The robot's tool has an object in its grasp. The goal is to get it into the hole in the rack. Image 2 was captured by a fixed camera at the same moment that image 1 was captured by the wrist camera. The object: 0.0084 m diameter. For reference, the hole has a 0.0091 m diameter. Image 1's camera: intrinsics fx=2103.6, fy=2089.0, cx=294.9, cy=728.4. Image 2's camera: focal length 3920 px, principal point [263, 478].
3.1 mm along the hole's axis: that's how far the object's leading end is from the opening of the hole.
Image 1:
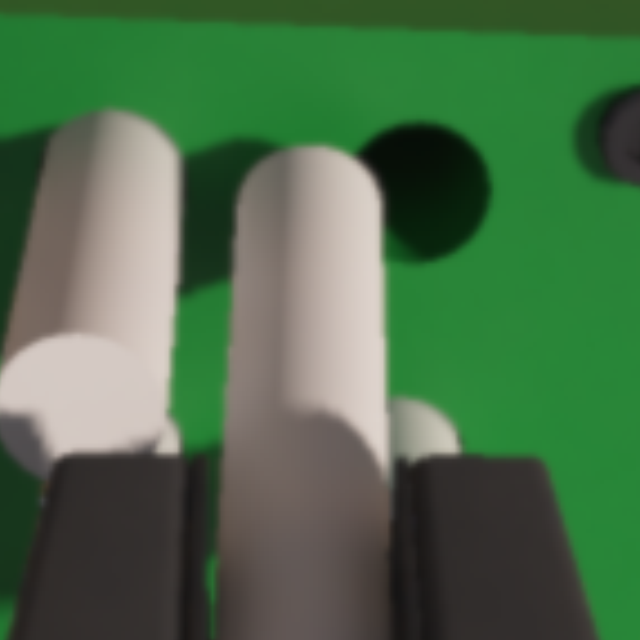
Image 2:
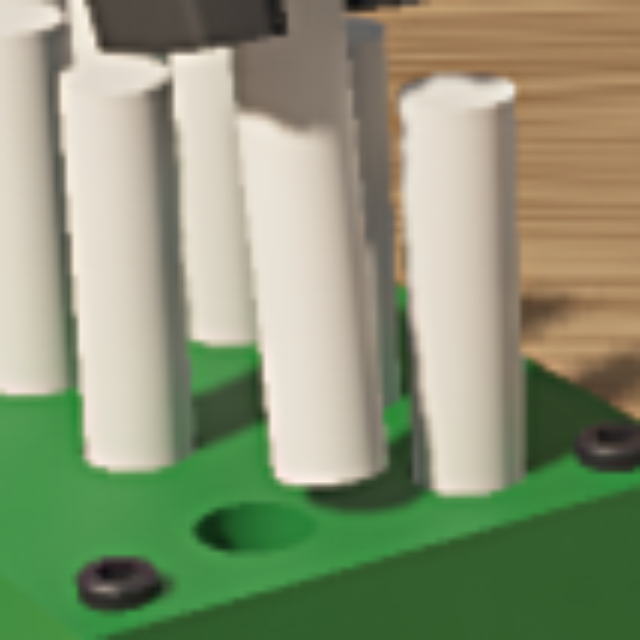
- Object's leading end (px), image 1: [308, 209]
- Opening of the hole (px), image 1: [416, 194]
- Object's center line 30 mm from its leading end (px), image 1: [304, 528]
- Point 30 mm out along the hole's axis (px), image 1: [454, 425]
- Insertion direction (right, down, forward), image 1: [-0.02, -0.59, 0.81]
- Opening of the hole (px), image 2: [254, 527]
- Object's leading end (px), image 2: [331, 468]
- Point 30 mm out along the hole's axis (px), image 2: [233, 140]
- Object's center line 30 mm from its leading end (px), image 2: [290, 67]
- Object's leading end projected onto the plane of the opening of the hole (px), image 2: [333, 506]
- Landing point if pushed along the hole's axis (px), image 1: [307, 190]

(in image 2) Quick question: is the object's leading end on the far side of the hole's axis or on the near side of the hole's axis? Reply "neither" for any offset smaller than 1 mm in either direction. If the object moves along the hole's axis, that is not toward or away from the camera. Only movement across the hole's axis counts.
Far side

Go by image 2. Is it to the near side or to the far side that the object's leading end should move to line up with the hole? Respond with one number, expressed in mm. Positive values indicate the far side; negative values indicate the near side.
-3

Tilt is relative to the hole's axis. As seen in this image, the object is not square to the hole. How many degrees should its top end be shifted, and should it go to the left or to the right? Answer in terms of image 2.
3 degrees, to the right

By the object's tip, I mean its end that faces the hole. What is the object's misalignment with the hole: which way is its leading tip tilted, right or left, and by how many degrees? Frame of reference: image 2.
Right, 3 degrees

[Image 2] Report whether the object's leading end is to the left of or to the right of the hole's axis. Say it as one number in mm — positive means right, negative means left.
+6

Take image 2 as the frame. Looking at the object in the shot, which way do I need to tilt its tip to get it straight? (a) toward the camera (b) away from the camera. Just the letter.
b

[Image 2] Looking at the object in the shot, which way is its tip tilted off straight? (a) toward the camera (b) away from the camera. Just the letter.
a
